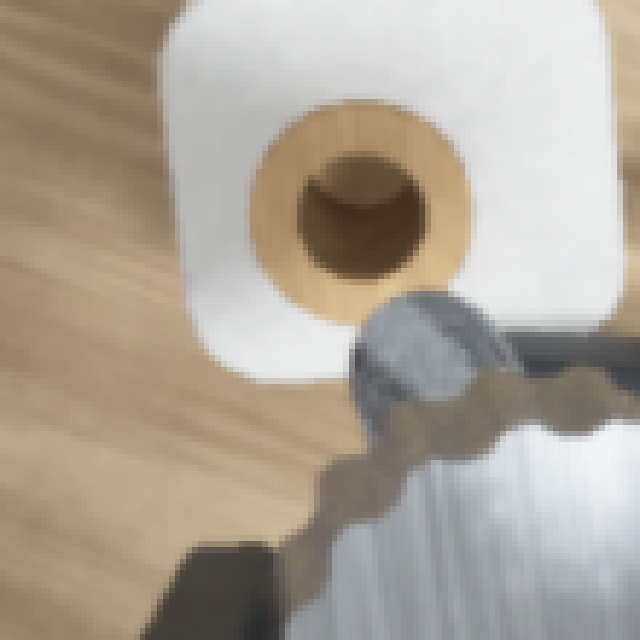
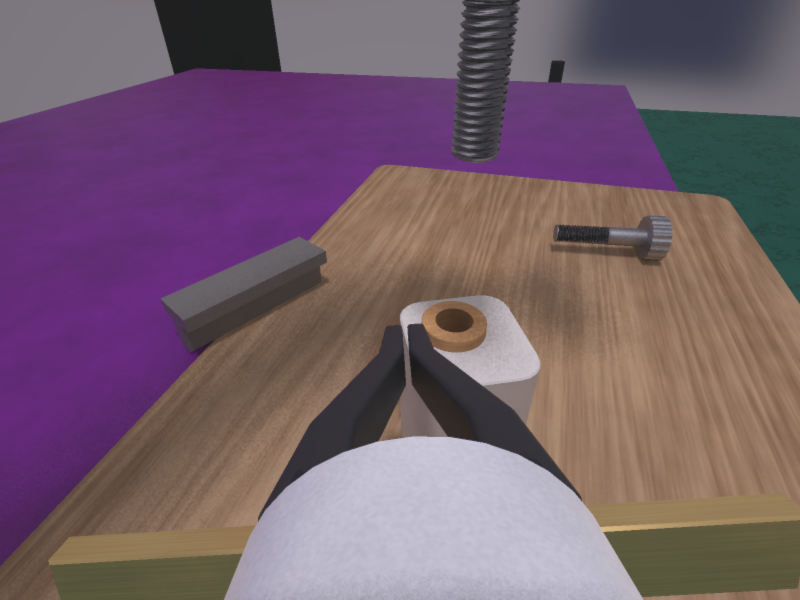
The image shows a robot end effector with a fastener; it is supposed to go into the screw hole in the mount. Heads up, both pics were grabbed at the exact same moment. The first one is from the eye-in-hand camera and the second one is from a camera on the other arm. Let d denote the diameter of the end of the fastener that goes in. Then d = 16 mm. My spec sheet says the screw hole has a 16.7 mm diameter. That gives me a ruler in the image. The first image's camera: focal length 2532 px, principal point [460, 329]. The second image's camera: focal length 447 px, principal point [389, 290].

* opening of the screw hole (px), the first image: [362, 218]
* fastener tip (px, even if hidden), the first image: [426, 364]
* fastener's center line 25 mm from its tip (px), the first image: [456, 435]
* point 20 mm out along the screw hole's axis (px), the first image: [361, 251]
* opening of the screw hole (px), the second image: [454, 320]
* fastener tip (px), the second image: [474, 153]
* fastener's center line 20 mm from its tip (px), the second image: [481, 89]
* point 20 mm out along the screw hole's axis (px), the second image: [457, 282]
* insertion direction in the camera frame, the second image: [0.02, 0.81, 0.58]
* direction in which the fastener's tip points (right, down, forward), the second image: [0.01, 0.76, 0.65]
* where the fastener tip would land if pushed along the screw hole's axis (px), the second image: [458, 329]
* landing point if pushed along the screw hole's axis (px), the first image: [412, 213]
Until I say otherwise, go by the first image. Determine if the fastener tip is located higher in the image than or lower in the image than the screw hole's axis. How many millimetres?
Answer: 0.6 mm higher
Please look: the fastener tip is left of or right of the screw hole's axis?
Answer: right
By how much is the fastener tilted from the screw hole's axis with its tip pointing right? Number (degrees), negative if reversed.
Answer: -5
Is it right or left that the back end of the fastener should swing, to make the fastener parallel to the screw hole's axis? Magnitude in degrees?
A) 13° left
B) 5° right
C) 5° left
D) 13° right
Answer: C
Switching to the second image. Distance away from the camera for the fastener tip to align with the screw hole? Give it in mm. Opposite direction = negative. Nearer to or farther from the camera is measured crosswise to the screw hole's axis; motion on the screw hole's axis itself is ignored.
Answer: 6.1
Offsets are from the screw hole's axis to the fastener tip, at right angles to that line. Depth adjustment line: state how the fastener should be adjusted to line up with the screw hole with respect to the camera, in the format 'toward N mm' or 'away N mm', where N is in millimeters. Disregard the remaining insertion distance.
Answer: away 6.1 mm
